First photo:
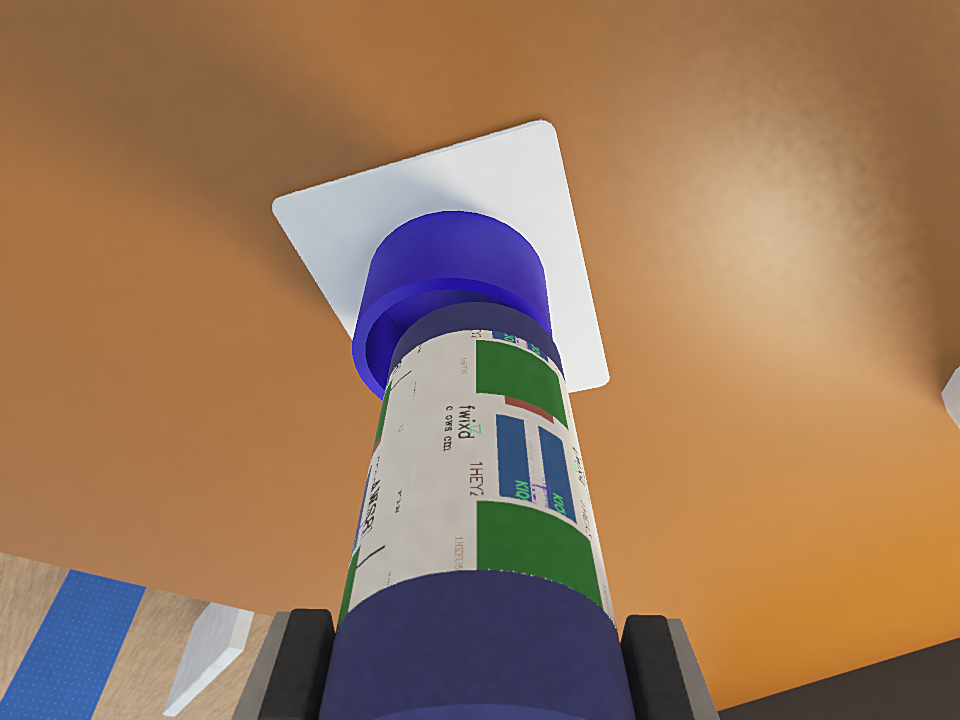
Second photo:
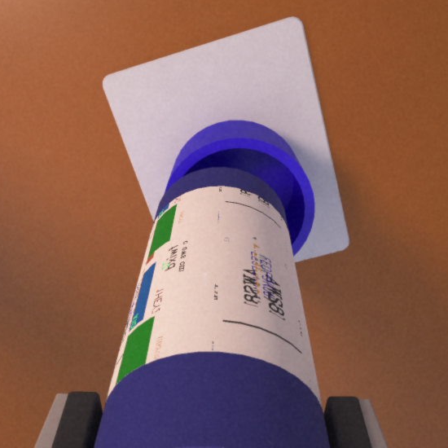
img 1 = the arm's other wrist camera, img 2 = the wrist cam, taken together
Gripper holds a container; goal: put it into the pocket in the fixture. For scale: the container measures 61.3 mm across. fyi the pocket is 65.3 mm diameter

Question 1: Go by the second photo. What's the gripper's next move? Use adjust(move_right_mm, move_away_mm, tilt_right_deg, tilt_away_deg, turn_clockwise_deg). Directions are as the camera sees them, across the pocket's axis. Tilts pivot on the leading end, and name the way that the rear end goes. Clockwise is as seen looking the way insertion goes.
adjust(8.7, -1.2, 1, -9, 0)
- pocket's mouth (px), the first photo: (453, 359)
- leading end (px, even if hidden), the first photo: (476, 373)
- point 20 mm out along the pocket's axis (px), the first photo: (451, 399)
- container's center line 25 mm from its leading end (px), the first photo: (476, 419)
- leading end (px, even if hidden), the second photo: (220, 223)
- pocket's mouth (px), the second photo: (238, 212)
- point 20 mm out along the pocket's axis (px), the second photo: (239, 229)
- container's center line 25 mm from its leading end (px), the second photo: (219, 255)
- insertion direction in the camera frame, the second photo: [0.02, -0.36, 0.93]
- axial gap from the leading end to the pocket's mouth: 9.0 mm
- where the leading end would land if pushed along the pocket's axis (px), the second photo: (220, 215)
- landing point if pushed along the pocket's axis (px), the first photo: (476, 356)
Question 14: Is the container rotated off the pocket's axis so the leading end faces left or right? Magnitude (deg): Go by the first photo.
0°
